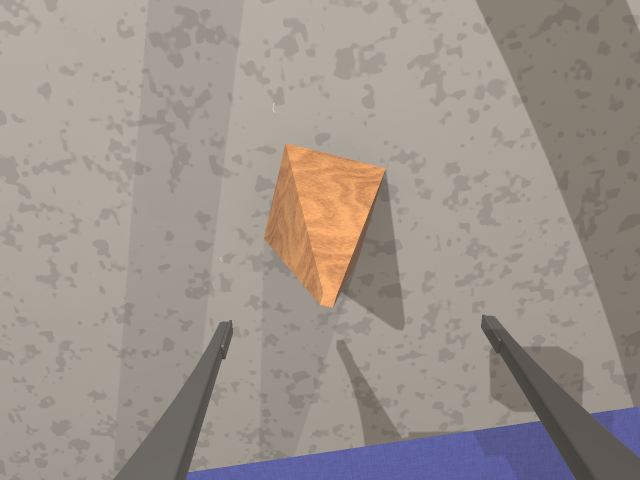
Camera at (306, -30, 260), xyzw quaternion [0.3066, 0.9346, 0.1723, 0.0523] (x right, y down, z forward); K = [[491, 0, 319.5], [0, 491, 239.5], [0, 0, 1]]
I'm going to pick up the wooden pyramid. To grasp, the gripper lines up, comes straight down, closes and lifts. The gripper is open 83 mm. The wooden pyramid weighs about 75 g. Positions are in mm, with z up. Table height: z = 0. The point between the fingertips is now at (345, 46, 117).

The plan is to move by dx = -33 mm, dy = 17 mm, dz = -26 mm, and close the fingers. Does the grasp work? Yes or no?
No

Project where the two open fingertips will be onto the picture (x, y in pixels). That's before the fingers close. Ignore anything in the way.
(337, 277) and (556, 272)

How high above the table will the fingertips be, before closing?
91 mm

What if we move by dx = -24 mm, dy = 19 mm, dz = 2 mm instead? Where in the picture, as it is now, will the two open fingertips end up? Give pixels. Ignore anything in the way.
(324, 330) and (574, 324)

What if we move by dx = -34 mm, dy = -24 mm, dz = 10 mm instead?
(265, 223) and (556, 217)

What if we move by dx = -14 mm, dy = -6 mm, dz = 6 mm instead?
(252, 299) and (517, 294)

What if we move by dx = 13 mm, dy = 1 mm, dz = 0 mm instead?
(204, 347) and (449, 341)

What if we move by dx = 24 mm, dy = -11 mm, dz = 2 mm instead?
(155, 345) and (404, 339)

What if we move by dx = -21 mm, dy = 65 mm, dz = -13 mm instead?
(388, 398) and (602, 393)

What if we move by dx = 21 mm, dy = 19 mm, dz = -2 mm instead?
(221, 390) and (453, 385)
